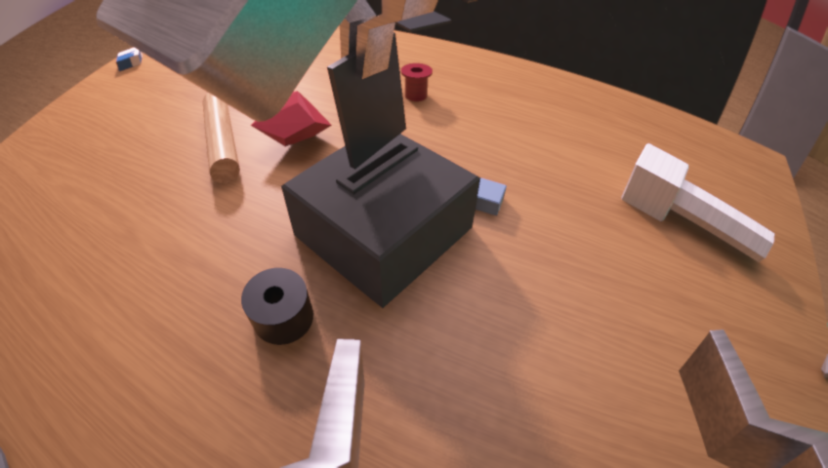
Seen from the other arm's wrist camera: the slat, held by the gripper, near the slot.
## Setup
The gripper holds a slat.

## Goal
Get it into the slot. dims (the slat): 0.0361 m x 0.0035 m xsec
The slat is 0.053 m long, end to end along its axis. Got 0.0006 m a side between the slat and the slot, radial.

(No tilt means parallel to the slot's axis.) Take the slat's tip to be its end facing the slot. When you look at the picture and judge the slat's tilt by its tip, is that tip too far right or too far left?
The tip is too far right.

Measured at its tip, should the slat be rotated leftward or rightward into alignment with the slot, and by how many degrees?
Leftward, 5.6°

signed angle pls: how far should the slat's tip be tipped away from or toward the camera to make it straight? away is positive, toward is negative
-1.9°
